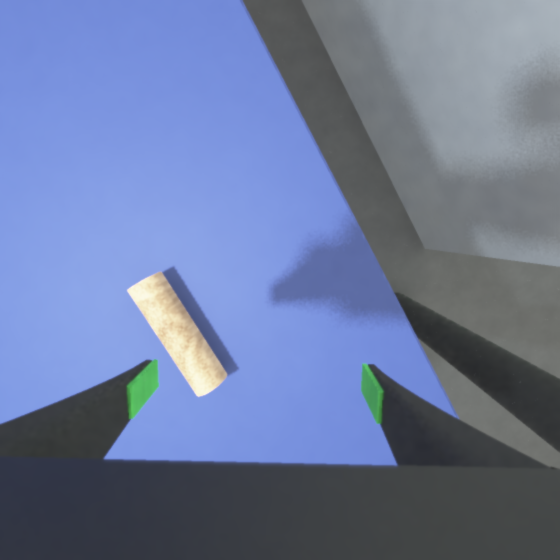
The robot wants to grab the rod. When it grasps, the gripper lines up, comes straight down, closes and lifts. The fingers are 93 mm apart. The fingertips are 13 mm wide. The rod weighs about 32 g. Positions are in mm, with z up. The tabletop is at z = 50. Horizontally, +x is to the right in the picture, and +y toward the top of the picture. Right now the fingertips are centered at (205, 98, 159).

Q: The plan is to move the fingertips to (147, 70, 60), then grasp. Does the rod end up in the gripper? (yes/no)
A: yes

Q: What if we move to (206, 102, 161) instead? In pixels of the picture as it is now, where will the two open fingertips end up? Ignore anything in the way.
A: (158, 366) and (364, 370)

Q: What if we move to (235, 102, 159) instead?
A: (224, 366) and (428, 370)

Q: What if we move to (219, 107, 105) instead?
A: (213, 322) and (364, 325)

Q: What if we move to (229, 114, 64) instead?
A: (237, 297) and (365, 299)

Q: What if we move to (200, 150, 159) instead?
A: (139, 260) and (352, 263)

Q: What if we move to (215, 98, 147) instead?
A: (187, 362) and (376, 366)

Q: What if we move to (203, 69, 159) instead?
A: (157, 430) and (354, 435)

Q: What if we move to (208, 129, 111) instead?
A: (190, 289) and (348, 291)
